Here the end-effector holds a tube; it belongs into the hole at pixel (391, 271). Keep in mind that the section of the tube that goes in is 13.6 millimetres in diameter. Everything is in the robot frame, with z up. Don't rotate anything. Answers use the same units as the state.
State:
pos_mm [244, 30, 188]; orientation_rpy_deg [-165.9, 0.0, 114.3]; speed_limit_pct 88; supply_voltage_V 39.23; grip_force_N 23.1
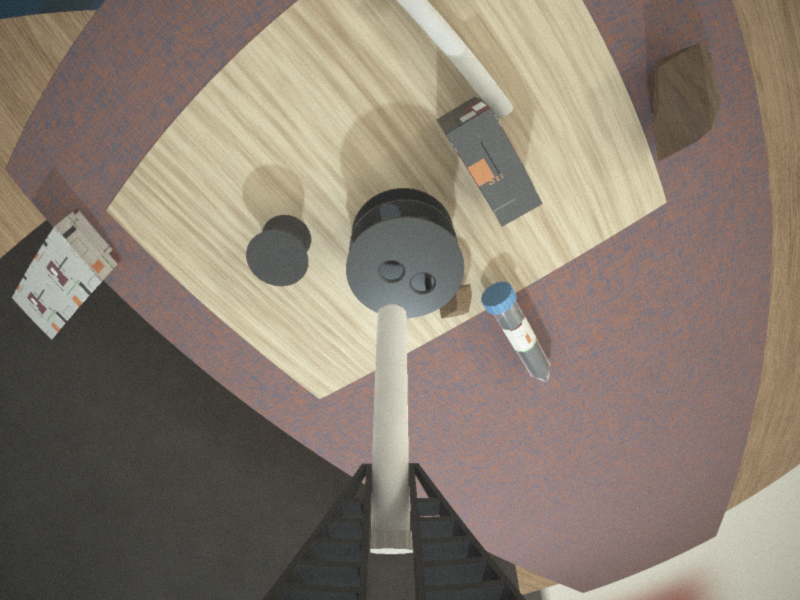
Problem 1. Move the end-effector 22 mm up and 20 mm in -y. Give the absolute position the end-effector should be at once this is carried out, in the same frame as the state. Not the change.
[244, 10, 210]
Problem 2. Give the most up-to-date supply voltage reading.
39.23 V
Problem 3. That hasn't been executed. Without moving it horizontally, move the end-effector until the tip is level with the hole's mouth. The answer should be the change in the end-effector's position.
[0, 0, -64]
